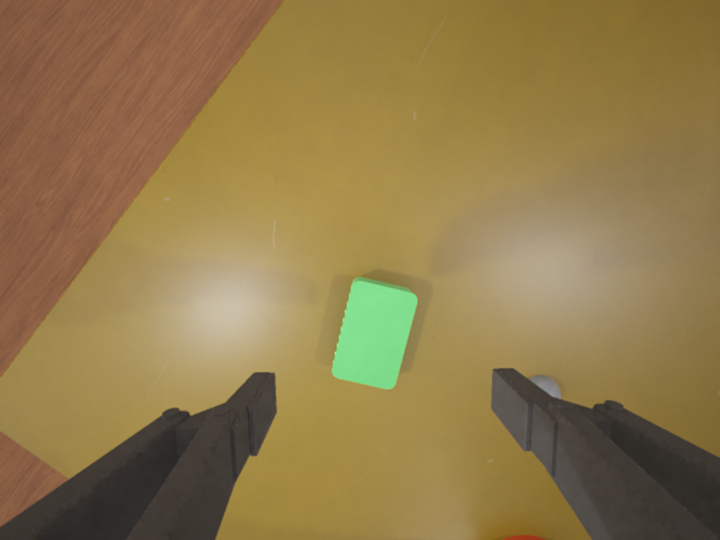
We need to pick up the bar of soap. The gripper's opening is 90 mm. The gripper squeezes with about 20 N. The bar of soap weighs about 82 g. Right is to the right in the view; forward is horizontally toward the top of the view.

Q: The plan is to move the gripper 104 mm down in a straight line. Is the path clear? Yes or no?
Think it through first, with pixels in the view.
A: Path of the gripper's tip: [384, 390] to [372, 321]
Height above the table: 138 mm to 34 mm
Nothing is in the way.
Answer: Yes
